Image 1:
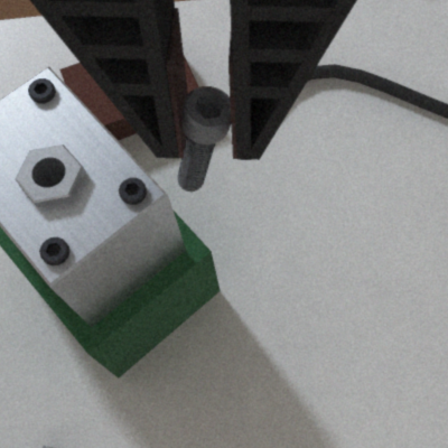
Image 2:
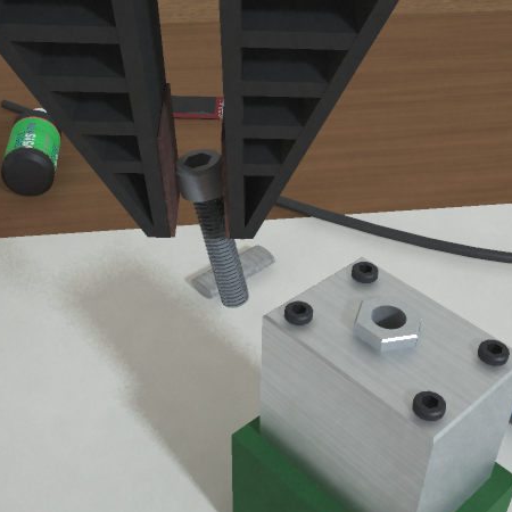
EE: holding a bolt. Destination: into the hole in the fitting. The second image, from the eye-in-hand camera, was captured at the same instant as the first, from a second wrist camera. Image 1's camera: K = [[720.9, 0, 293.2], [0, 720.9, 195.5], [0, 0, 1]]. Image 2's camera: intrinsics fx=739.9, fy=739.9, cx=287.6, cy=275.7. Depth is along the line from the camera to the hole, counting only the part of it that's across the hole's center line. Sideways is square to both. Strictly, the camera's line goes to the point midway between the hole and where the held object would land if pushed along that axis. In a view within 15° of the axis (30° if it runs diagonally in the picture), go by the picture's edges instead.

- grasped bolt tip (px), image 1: (190,180)
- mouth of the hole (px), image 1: (48,172)
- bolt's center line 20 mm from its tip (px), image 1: (200,139)
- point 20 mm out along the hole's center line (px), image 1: (20,130)
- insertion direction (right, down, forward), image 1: [-0.03, 0.39, 0.92]
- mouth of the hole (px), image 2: (388,317)
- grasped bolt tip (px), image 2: (235,299)
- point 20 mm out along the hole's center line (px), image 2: (401,239)
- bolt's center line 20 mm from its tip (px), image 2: (214,220)
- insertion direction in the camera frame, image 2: [-0.04, 0.78, 0.62]
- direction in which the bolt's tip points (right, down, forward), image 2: [0.16, 0.77, 0.62]
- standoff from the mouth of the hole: 2.2 mm
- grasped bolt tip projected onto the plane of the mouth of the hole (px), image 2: (235,307)
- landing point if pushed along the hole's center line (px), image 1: (191,184)

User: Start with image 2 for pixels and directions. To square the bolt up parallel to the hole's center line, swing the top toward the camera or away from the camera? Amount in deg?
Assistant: 1° away

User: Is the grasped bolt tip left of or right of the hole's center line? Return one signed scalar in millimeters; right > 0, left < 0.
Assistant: -32.1

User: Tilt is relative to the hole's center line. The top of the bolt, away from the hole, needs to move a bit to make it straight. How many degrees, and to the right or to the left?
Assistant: 11° to the right

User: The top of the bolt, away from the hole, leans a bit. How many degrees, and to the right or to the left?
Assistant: 11° to the left

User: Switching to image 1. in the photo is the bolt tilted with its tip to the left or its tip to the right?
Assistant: left

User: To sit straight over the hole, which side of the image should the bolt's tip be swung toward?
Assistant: Right
